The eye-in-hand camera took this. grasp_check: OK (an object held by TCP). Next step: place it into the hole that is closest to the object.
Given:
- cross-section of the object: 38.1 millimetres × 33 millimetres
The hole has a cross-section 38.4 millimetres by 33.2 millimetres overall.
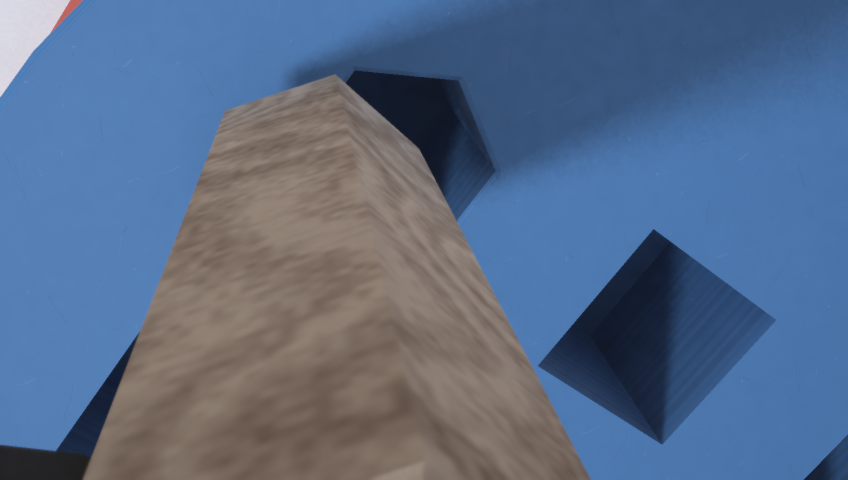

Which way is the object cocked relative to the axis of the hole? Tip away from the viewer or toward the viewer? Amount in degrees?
Away, 1°
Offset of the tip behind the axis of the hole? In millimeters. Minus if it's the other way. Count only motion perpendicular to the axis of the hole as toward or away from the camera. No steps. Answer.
-3.7
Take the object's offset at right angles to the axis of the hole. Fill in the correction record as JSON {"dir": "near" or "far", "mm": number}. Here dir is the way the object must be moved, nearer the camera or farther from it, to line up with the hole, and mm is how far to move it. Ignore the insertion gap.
{"dir": "far", "mm": 3.7}
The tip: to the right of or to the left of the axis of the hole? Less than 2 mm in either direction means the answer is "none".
Left
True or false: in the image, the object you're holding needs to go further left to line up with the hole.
False
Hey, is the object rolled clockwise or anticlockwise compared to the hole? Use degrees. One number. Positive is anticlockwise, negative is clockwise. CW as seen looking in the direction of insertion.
24
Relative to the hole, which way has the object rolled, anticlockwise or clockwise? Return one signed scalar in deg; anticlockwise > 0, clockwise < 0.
24
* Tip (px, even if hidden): (313, 181)
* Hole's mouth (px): (397, 164)
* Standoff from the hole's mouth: 11.5 mm
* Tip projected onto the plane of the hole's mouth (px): (312, 162)
